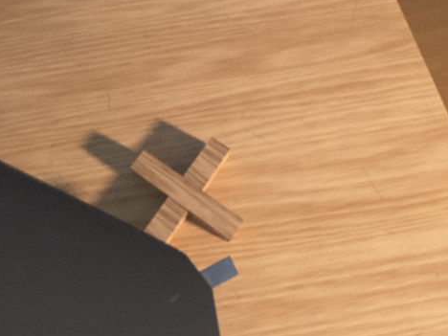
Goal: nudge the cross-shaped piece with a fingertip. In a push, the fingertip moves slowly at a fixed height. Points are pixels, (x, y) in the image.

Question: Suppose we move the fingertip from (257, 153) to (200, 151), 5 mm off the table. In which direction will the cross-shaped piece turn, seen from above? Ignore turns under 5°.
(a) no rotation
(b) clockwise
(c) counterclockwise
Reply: c
